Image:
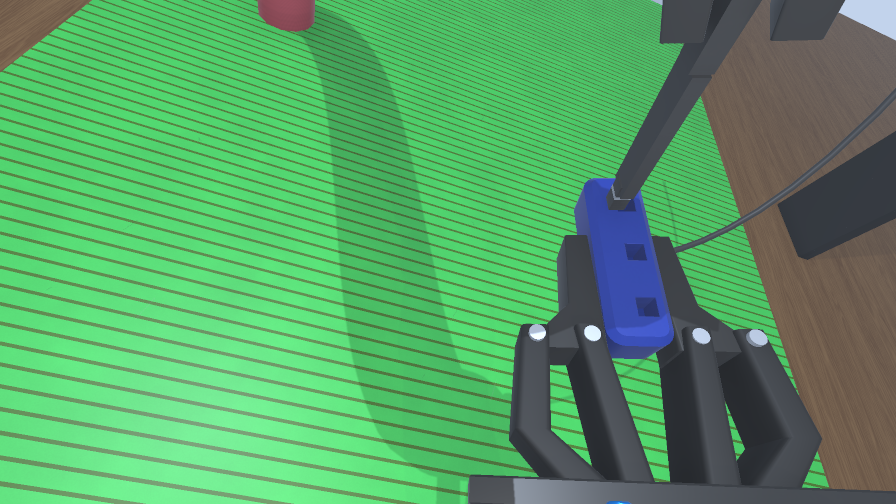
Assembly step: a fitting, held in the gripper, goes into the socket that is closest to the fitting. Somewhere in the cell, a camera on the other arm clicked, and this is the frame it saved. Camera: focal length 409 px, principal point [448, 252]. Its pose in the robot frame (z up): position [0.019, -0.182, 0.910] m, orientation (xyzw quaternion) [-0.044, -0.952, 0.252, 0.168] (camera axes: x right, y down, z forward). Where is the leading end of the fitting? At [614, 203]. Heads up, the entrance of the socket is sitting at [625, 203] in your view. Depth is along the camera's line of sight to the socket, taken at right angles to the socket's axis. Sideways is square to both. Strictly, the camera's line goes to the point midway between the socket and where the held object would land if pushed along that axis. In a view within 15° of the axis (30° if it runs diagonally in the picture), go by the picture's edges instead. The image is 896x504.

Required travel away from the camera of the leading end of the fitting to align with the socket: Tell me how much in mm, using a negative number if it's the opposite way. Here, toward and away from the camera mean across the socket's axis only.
2.1
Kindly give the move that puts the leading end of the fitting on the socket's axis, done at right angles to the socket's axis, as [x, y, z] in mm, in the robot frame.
[-3.4, 0.6, 1.2]
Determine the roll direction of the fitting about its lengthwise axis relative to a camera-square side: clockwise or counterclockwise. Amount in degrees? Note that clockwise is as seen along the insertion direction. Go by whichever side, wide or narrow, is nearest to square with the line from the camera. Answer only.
33.3° counterclockwise
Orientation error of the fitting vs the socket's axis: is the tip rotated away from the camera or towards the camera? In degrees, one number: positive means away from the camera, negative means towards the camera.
1.4
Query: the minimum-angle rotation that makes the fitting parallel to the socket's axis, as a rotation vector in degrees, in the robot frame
[1, -1, 0]
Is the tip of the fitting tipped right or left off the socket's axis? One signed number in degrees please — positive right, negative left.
-0.6
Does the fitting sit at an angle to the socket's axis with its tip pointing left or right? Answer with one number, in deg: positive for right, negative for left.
-0.6
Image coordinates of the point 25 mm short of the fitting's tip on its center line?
[644, 152]
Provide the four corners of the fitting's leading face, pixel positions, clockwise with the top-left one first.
[605, 197], [621, 197], [623, 210], [608, 210]
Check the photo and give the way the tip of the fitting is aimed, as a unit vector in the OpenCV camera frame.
[0.03, 0.46, 0.89]
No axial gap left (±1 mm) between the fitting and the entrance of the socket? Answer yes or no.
yes
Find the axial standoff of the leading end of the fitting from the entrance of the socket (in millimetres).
0.2
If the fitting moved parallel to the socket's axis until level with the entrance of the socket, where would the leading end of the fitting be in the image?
[614, 204]
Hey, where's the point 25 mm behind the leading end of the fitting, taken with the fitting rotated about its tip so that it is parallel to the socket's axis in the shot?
[644, 150]
